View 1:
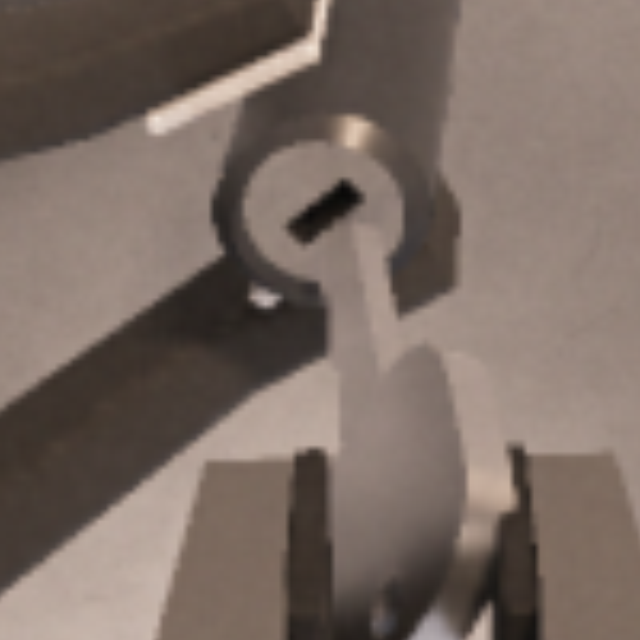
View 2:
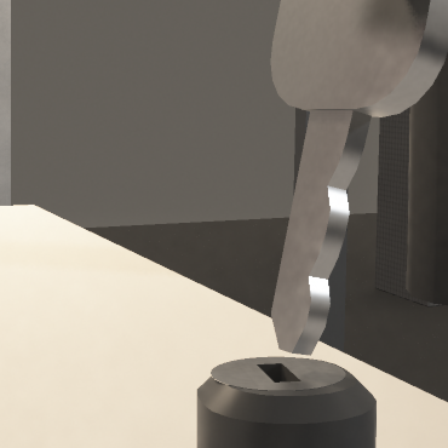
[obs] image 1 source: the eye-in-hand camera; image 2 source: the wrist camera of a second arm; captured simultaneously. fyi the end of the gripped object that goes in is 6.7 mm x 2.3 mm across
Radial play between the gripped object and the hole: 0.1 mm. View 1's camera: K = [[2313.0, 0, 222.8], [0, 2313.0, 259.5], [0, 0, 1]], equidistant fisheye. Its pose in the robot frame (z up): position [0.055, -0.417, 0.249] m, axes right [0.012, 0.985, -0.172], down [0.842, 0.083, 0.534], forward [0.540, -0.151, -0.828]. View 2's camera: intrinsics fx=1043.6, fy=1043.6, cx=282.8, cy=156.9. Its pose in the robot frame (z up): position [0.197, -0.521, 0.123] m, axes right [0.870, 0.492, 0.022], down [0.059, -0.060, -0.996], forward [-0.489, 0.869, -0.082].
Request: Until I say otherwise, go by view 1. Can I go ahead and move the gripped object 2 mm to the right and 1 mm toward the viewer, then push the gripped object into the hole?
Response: No. That move goes the wrong way. Swing the gripped object's tail end 13 degrees to the left and 3 degrees toward the viewer, pivoting on its tip. Roll it 21 degrees clockwise, as seen from its tail end. Move the gripped object 2 mm to the left and 1 mm toward the viewer. Then slide it straight in.
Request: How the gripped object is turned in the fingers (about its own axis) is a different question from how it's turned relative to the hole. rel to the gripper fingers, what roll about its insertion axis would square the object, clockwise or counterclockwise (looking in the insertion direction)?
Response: counterclockwise
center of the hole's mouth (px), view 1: [324, 212]
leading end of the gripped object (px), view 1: [342, 235]
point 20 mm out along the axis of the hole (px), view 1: [293, 351]
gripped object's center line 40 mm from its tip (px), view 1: [406, 594]
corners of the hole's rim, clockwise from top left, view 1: [281, 226], [344, 177], [367, 198], [303, 247]
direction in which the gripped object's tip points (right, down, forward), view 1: [-0.06, -0.59, 0.80]
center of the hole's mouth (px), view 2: [278, 373]
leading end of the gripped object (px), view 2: [295, 352]
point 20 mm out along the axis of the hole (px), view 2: [280, 161]
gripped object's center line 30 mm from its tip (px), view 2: [353, 47]
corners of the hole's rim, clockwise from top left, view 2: [256, 365], [281, 363], [301, 381], [274, 383]
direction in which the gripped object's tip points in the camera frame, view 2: [-0.19, 0.98, -0.09]
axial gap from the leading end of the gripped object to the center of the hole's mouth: 2 mm
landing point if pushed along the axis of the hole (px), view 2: [294, 370]
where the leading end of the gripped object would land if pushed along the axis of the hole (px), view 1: [344, 224]
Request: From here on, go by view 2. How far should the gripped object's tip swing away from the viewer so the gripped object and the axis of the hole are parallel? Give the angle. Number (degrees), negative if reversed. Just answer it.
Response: 8
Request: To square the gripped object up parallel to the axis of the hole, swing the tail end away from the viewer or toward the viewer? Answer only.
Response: toward
